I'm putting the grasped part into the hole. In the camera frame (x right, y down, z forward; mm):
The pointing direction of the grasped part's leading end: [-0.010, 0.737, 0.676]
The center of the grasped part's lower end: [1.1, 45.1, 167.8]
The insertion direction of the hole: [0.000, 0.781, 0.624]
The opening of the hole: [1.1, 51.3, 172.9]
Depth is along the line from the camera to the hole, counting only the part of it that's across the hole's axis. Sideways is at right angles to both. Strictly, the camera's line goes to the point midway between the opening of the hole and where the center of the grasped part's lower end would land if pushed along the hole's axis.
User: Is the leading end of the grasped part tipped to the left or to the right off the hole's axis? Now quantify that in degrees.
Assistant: 1° left

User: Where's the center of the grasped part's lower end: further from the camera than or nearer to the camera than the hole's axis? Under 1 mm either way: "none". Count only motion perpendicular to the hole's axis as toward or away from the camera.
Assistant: none

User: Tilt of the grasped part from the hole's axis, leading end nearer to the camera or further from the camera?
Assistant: further
